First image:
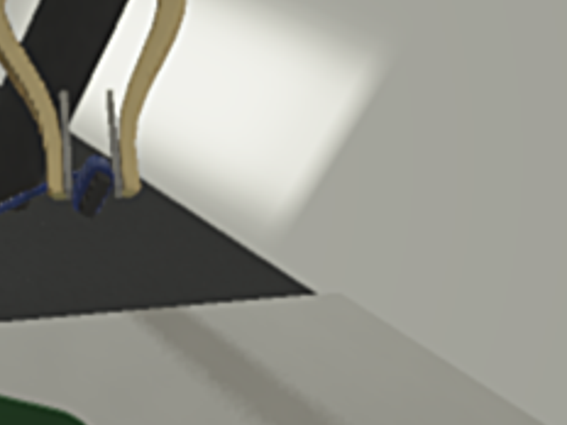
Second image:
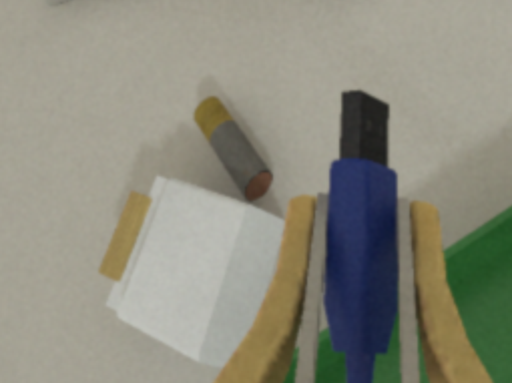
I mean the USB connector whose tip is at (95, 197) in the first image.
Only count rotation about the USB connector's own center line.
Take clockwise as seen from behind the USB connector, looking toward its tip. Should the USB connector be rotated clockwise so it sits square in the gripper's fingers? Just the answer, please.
Yes
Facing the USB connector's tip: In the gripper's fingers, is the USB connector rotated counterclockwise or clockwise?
Clockwise
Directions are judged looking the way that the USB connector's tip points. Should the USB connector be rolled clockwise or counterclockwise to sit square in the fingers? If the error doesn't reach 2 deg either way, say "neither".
Clockwise
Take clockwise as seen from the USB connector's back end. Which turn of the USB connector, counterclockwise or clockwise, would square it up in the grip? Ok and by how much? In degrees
30 deg clockwise
